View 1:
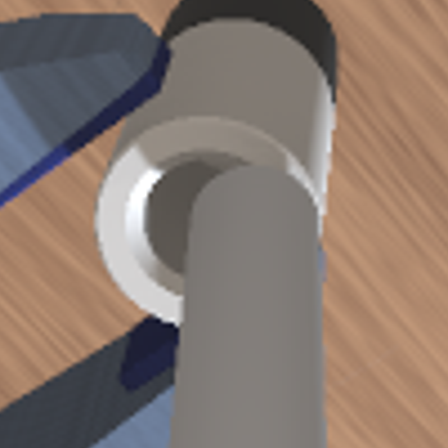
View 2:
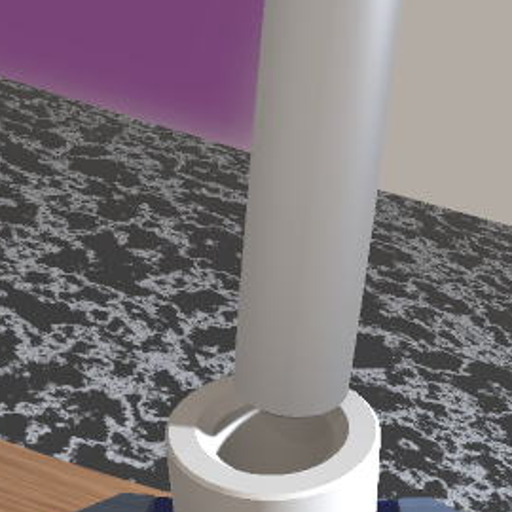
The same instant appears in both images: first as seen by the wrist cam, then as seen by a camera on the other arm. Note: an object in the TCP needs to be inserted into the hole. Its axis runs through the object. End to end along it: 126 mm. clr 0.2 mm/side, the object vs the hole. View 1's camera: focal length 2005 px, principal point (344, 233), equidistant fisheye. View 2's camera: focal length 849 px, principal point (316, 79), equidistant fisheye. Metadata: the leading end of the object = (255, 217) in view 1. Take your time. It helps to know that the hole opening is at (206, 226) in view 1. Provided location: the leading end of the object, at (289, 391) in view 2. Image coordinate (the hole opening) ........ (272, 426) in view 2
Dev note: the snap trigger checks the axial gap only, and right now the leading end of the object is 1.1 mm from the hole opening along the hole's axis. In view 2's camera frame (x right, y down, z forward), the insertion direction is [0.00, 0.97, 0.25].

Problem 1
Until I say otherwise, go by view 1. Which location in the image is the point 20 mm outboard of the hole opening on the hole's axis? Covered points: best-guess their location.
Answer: (184, 316)
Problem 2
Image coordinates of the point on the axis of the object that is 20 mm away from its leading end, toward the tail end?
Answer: (251, 326)
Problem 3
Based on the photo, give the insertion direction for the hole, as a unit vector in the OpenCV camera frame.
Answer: [0.03, -0.38, 0.93]
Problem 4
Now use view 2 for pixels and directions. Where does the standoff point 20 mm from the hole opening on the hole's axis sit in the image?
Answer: (267, 246)
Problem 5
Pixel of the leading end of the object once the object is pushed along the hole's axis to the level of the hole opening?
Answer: (290, 399)
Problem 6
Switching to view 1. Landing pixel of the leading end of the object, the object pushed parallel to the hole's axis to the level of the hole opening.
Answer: (256, 213)
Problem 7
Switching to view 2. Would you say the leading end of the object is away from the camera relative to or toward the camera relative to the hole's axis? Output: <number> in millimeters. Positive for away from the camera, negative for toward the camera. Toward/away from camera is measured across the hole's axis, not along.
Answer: 4
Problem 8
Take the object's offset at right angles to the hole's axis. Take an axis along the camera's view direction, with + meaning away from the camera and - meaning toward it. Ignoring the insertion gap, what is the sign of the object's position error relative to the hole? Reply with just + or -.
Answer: +
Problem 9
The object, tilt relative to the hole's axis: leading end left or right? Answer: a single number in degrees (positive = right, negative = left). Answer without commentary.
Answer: -6
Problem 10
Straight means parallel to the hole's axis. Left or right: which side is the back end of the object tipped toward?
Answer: Right
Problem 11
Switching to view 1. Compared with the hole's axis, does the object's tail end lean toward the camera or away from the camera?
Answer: away
